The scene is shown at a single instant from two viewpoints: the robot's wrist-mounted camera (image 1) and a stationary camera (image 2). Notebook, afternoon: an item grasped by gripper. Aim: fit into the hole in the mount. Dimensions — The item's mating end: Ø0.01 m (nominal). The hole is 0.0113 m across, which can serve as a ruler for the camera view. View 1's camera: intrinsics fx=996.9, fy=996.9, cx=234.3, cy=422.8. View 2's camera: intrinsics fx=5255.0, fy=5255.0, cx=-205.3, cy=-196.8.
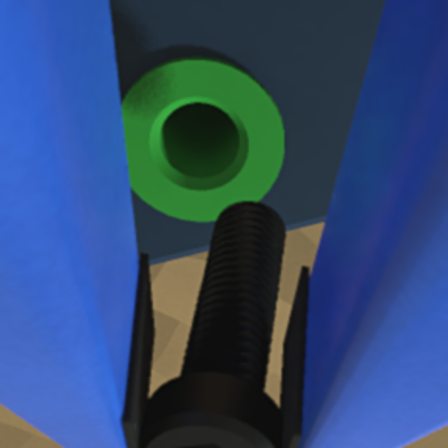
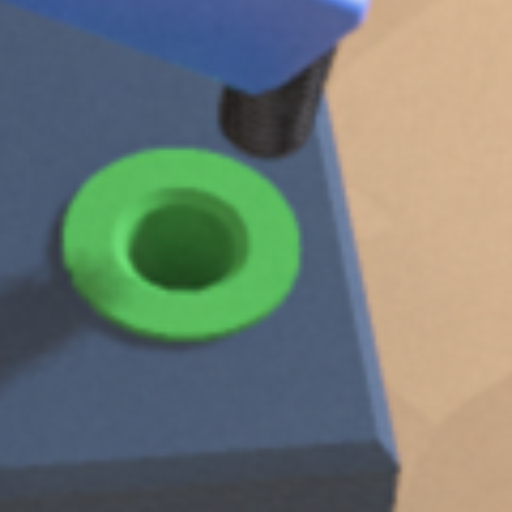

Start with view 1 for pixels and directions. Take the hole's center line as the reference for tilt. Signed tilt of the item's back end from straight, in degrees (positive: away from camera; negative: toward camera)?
+7°
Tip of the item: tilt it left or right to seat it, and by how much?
Left by 4°
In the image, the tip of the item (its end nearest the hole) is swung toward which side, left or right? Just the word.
right
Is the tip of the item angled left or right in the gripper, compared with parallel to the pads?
Right
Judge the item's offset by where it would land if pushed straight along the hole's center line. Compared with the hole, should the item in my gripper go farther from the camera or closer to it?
It should go closer to the camera.
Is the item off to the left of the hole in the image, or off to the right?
It's off to the right.
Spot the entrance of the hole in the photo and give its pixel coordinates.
[199, 145]
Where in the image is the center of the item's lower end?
[250, 230]
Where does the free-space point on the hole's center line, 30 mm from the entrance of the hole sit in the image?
[183, 257]
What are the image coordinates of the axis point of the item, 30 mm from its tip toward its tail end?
[221, 385]
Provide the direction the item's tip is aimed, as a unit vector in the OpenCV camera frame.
[0.12, -0.72, 0.68]
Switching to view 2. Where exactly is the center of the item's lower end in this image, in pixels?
[264, 121]
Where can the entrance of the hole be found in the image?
[181, 240]
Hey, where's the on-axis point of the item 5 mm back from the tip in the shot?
[271, 93]
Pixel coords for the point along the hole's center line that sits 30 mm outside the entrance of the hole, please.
[196, 49]
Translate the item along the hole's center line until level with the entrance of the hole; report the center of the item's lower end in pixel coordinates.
[257, 194]
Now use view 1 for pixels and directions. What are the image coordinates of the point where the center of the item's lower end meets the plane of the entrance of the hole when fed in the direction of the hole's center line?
[252, 189]
